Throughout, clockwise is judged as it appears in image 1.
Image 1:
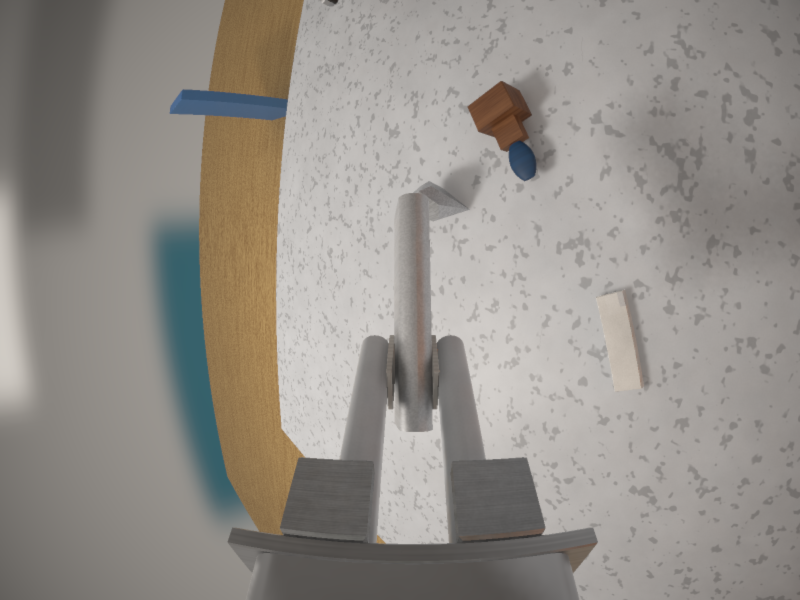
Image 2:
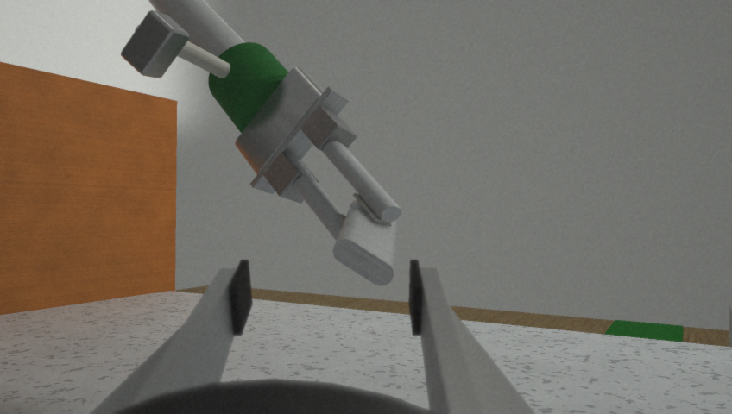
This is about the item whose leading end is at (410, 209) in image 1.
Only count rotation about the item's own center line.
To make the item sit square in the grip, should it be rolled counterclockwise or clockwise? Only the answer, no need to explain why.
counterclockwise

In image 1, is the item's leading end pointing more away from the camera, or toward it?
away

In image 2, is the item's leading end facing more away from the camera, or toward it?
toward
